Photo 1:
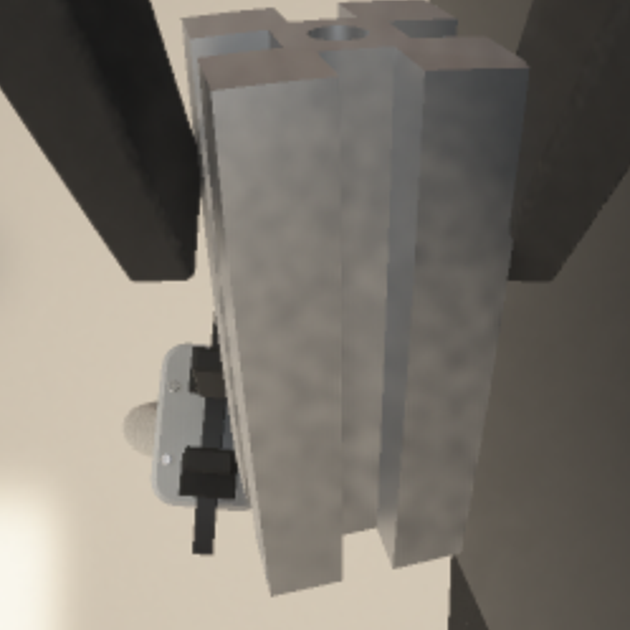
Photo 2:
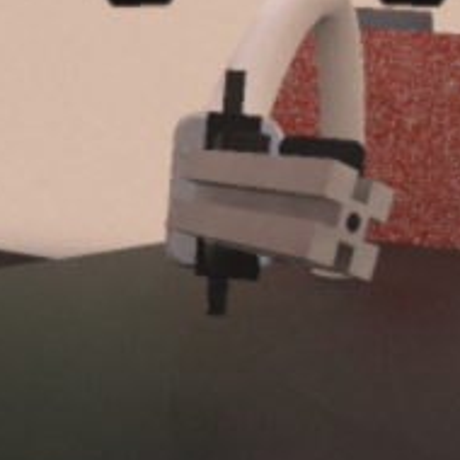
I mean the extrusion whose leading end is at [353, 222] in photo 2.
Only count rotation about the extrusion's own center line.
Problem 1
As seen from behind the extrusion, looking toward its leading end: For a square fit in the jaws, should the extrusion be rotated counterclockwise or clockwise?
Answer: Clockwise
